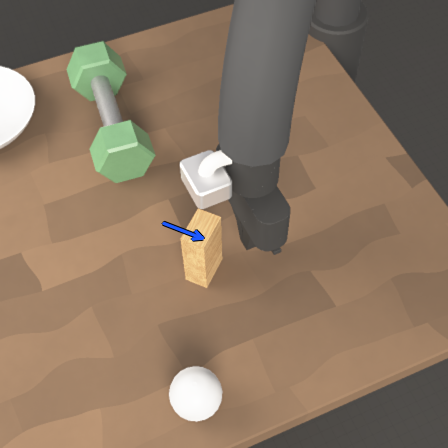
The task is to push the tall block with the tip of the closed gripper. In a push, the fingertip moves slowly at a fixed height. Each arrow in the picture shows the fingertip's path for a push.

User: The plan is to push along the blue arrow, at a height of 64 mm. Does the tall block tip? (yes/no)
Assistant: yes
